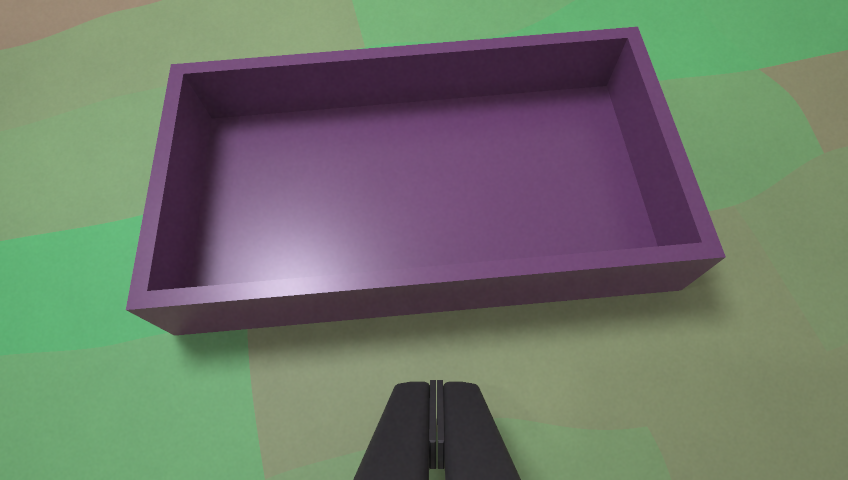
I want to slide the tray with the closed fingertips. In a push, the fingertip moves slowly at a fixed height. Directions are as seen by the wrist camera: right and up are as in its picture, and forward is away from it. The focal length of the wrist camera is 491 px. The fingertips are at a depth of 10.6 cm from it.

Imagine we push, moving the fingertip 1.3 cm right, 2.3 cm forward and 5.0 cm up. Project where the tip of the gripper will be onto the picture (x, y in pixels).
(482, 176)

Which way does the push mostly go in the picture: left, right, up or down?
up

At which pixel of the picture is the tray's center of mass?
(417, 181)

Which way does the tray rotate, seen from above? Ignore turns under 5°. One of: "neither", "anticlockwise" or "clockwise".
anticlockwise

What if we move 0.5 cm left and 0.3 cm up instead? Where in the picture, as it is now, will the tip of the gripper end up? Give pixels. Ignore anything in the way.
(414, 377)

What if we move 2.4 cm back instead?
(440, 437)

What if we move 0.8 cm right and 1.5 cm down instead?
(474, 463)
